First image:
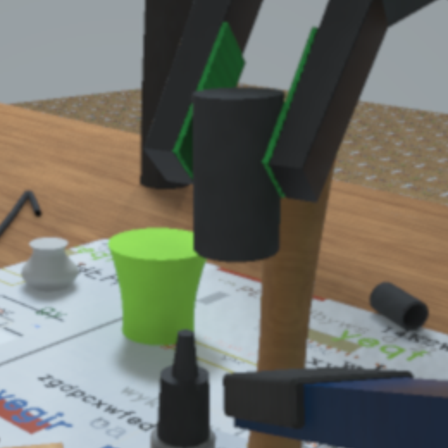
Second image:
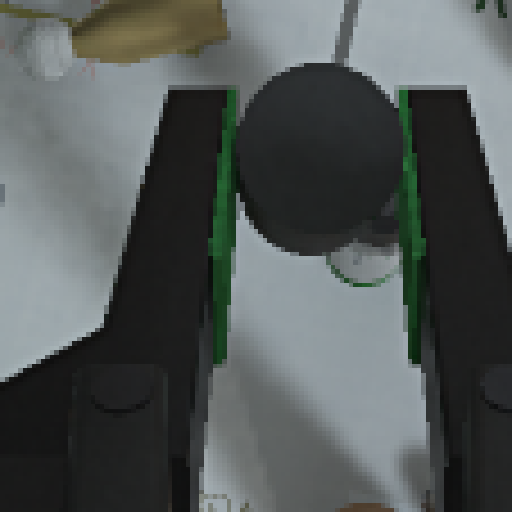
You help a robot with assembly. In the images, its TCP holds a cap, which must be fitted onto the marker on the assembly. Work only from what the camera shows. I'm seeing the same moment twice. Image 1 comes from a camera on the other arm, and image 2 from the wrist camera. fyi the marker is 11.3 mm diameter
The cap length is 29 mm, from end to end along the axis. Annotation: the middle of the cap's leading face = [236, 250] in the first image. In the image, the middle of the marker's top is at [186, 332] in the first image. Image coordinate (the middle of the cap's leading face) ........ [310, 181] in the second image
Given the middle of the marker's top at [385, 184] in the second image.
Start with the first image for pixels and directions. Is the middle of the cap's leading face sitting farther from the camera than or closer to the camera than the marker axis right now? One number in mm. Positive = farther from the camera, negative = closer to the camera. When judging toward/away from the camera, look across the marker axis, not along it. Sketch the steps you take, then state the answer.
Leading end at [236, 250], marker at [186, 332]
Gap along the axis ≈ 18.4 mm
Pushed straight on, it lands at [231, 339]
Its miss has a component of 5.3 px closer to the camera
Scale that way ≈ 2.0 px/mm
Offset = 5.3 / 2.0 = 2.6 mm
So: -2.6
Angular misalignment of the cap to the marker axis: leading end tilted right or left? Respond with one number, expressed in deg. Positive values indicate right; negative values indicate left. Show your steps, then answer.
Leading end at [236, 250]
20 mm back along its center line: [237, 142]
If it were straight, that would be at [241, 143]
The difference has a component of 4.1 px left
At about 5.62 px/mm, that's 4.1 / 5.62 = 0.7 mm
Its upper end leans asin(0.7 / 20) = 2° that way, so its leading end points right
So: +2
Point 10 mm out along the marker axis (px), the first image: [187, 285]
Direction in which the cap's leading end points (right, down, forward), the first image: [0.03, 0.92, 0.39]
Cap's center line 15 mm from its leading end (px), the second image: [315, 164]
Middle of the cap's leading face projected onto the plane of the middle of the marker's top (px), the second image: [310, 198]
